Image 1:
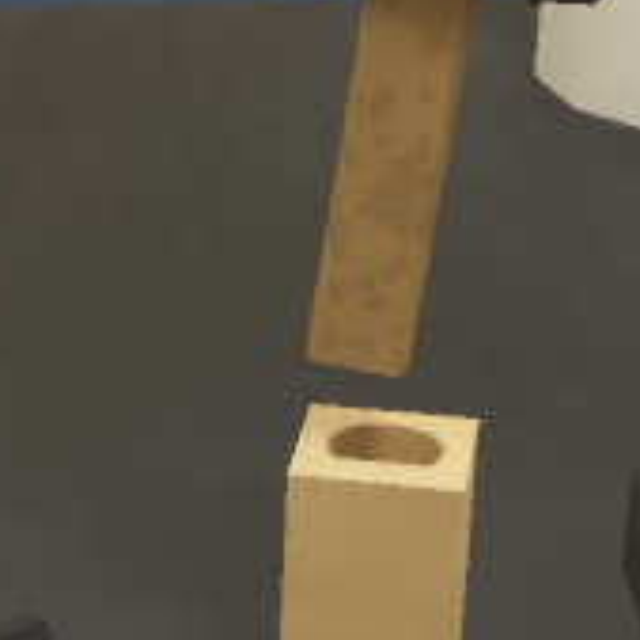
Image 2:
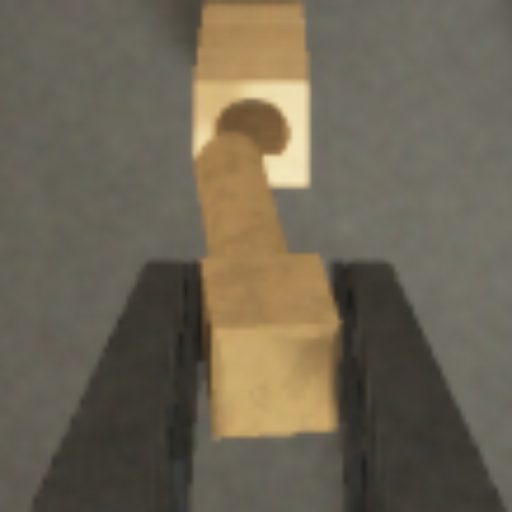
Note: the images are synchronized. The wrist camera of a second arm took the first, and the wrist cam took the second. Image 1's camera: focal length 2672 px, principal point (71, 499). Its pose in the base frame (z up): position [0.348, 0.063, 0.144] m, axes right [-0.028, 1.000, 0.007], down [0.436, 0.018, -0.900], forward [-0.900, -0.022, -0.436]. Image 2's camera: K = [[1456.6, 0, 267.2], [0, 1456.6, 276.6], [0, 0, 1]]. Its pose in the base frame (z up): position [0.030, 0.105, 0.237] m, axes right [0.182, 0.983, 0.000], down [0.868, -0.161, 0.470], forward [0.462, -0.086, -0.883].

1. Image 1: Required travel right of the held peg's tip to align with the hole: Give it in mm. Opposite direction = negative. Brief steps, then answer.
Tip at (357, 357), hole at (385, 446)
Gap along the axis ≈ 9.3 mm
Pushed straight in, it lands at (352, 446)
Its miss has a component of 33.0 px left
Scale that way ≈ 10.37 px/mm
Offset = 33.0 / 10.37 = 3.2 mm
=> 3.2

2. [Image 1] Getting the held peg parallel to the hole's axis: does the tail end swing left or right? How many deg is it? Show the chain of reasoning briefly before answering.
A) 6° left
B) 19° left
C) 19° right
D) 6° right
Tip at (357, 357)
30 mm back along its center line: (411, 55)
If it were straight, that would be at (375, 50)
The difference has a component of 36.6 px right
At about 11.12 px/mm, that's 36.6 / 11.12 = 3.3 mm
Its tail end leans asin(3.3 / 30) = 6° that way, so its tip points left
=> A
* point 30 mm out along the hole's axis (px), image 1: (404, 148)
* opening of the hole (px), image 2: (251, 134)
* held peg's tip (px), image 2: (229, 165)
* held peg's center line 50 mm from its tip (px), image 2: (267, 343)
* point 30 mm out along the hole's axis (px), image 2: (249, 222)
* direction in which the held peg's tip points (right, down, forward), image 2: [-0.11, -0.47, 0.88]
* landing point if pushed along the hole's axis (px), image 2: (230, 140)

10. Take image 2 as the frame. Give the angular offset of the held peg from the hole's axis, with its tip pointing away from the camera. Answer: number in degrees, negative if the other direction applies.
0
